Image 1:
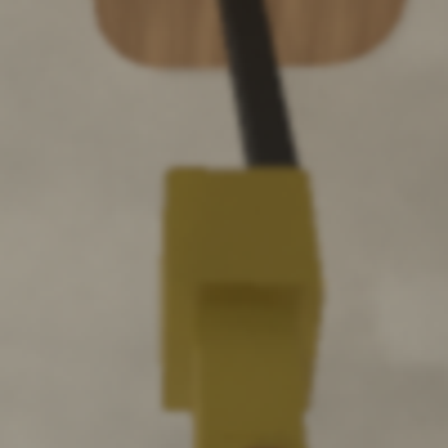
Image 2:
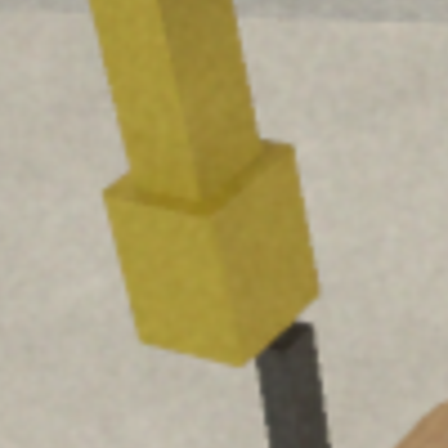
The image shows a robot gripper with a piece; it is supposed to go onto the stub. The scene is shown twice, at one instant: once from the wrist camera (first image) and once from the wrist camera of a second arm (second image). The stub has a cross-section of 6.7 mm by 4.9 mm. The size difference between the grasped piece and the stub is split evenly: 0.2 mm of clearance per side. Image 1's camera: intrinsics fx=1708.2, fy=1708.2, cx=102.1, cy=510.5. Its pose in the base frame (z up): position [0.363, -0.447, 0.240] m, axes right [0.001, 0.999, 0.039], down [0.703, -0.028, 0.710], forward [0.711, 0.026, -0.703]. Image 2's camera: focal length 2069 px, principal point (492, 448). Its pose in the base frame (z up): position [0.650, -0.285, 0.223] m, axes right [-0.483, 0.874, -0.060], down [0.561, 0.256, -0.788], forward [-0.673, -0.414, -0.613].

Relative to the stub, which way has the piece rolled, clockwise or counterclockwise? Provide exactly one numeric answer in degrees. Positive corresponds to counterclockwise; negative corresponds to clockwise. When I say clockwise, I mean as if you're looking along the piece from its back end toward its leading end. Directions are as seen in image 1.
-1

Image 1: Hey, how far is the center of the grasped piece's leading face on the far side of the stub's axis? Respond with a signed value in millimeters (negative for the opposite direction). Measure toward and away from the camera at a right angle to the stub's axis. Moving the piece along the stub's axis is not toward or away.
2
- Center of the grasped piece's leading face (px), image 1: (232, 232)
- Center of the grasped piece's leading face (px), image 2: (230, 318)
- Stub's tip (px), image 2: (283, 333)
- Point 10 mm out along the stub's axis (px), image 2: (273, 267)
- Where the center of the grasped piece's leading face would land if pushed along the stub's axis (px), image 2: (234, 337)
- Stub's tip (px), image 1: (276, 192)

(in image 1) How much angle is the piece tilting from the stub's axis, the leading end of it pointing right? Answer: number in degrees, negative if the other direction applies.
3
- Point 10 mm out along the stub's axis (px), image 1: (286, 244)
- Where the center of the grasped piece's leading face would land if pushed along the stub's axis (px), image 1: (230, 217)
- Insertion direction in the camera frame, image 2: [0.06, 0.79, 0.61]
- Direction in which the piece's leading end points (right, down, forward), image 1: [0.01, -0.71, 0.70]
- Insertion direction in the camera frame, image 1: [-0.04, -0.71, 0.70]
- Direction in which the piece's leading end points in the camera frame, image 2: [0.11, 0.80, 0.59]

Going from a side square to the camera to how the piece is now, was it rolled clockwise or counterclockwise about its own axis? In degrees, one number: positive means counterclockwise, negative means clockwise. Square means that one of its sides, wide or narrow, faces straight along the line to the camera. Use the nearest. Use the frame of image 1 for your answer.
-7

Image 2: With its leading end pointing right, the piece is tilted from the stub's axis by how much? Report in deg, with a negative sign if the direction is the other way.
2

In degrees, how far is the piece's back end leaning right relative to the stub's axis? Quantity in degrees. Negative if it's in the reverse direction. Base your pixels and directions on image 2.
-2
